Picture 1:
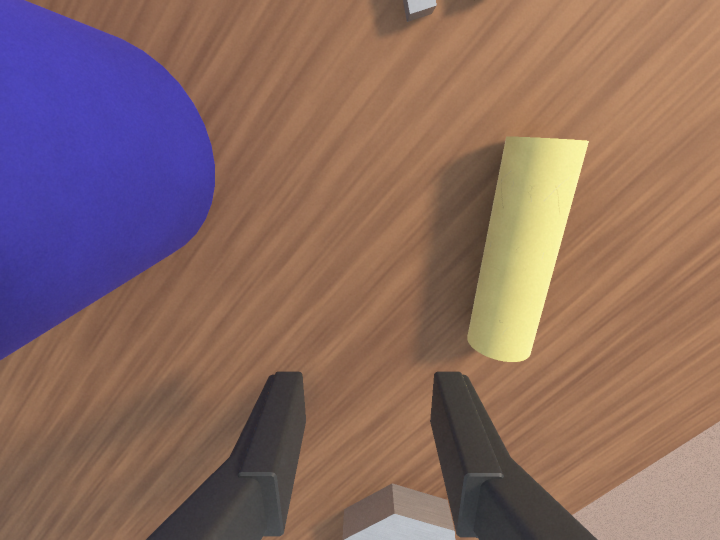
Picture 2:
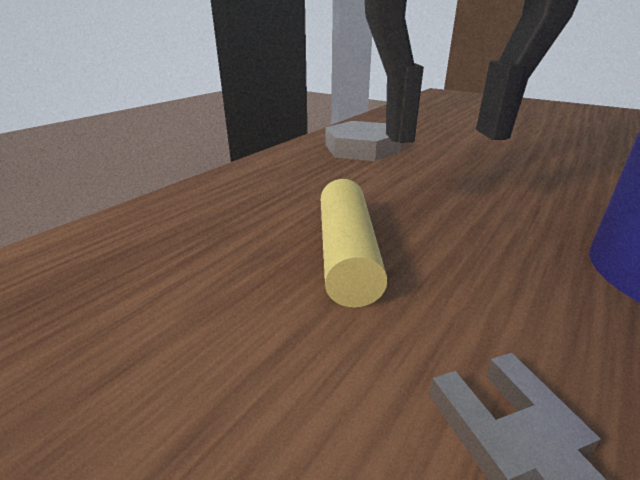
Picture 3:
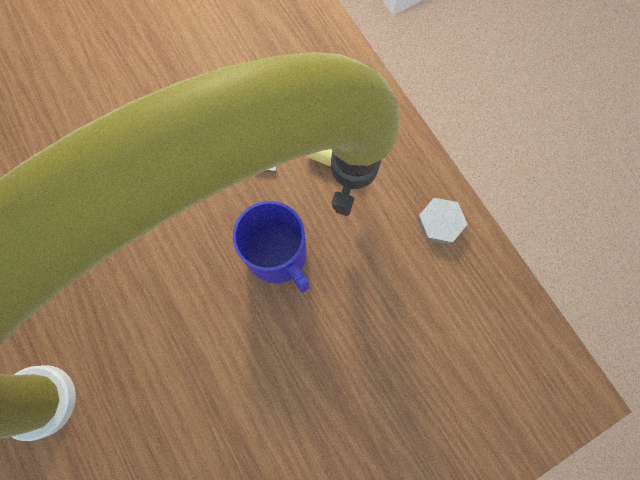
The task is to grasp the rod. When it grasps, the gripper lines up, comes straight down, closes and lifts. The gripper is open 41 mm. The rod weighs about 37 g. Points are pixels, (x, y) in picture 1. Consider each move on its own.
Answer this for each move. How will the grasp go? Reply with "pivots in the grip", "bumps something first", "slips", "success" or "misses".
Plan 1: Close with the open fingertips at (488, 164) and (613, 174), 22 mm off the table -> slips
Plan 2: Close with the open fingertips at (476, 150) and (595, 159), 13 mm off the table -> success
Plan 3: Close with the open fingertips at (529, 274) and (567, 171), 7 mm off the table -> bumps something first
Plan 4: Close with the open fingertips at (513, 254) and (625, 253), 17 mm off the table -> bumps something first
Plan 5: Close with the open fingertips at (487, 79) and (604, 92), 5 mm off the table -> misses
